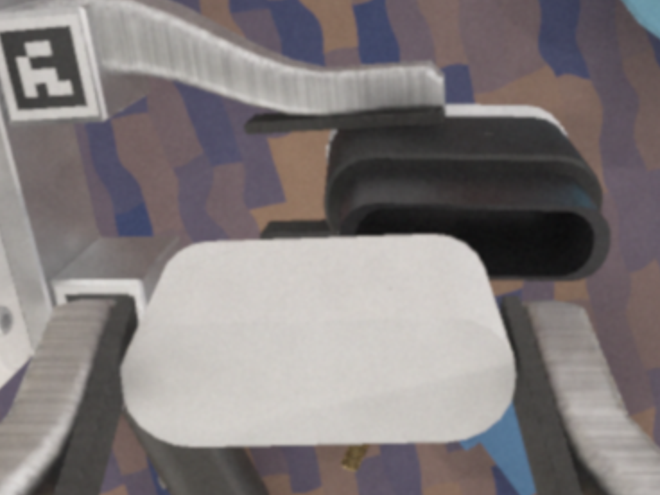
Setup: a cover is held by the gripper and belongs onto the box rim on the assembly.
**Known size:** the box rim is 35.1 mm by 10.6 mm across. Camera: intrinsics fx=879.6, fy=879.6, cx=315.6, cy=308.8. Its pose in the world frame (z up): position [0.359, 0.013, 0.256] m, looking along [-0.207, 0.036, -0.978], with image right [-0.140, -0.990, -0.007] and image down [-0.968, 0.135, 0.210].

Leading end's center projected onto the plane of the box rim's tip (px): [325, 253]

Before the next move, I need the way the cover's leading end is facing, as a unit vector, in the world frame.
[0.25, -0.06, -0.97]
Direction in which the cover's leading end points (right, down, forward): [0.03, -0.45, 0.89]
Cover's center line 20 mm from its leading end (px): [316, 380]
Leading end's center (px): [322, 292]

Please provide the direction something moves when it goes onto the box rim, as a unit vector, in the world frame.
[0.25, -0.07, -0.97]

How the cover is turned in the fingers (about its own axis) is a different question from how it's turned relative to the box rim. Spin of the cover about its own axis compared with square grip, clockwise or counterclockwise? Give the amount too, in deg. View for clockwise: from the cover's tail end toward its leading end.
Counterclockwise, 3 deg

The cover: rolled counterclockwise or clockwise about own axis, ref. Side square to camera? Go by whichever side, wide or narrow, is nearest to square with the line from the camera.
Counterclockwise
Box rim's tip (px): [473, 243]

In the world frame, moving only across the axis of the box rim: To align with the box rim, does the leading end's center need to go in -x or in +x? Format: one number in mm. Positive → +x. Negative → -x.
-1.2
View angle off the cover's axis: 26 deg

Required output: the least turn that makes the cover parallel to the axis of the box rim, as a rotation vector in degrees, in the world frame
[0, 0, 0]

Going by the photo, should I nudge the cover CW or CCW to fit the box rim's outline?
Nudge it 3° CW.

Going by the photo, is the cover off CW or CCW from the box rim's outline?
It's off 3° CCW.
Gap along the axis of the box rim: 11.8 mm
